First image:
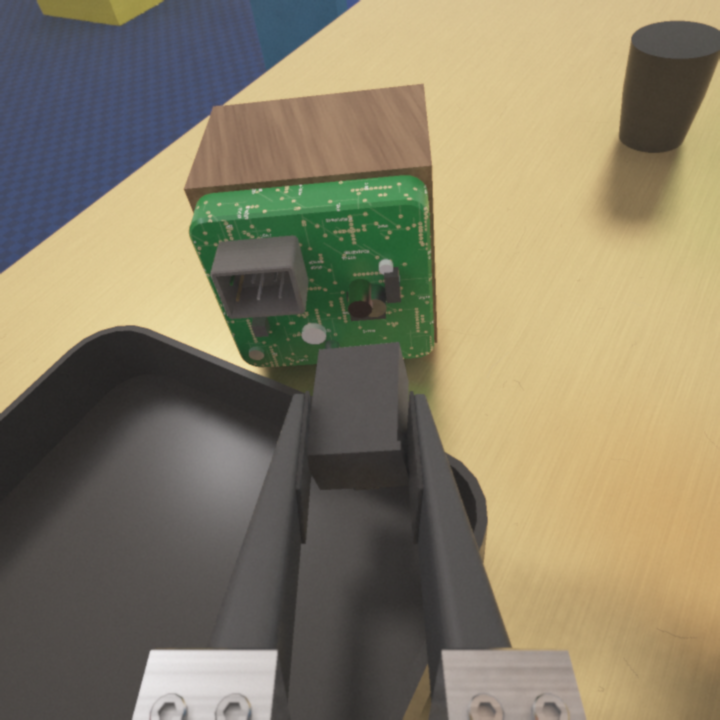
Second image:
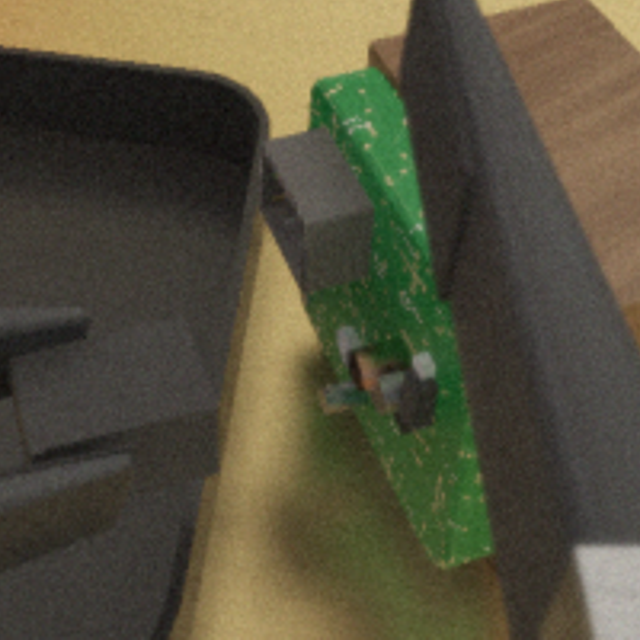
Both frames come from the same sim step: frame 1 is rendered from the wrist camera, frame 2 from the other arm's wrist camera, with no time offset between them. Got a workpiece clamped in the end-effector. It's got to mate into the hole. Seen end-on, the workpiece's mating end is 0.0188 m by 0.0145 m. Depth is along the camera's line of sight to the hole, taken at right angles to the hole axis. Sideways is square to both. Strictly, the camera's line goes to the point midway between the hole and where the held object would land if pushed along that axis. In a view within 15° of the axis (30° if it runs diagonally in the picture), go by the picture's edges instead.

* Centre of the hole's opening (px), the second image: (280, 216)
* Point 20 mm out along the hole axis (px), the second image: (174, 243)
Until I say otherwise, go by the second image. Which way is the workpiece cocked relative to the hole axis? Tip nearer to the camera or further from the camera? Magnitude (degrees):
Nearer, 1°
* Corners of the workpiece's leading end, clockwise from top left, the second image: (184, 316), (219, 406), (220, 472), (186, 380)
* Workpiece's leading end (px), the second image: (201, 392)
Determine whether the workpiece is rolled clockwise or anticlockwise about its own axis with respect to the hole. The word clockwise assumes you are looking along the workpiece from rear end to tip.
Anticlockwise
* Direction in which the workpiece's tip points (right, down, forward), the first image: [0.06, -0.77, 0.64]
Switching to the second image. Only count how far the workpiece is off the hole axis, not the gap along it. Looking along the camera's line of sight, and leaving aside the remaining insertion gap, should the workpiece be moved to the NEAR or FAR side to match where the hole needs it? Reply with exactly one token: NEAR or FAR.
FAR
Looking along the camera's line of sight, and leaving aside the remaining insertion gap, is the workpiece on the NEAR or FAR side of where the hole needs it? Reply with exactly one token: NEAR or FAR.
NEAR
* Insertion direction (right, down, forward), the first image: [0.02, -0.77, 0.64]
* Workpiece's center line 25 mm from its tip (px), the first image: (358, 456)
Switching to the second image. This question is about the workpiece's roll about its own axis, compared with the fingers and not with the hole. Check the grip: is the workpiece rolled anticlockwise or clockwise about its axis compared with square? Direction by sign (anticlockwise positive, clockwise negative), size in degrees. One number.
12
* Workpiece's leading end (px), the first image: (364, 364)
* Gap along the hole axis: 25 mm
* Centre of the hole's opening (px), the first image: (259, 294)
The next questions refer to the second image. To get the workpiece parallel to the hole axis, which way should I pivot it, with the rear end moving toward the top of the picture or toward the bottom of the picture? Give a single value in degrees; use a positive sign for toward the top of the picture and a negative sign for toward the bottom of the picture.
-2
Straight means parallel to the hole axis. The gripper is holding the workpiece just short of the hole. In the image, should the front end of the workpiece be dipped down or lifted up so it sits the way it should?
up
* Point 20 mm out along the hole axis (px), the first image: (248, 351)
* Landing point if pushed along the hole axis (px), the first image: (366, 292)
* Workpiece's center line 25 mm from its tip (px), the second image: (46, 430)
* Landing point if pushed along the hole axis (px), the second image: (346, 352)
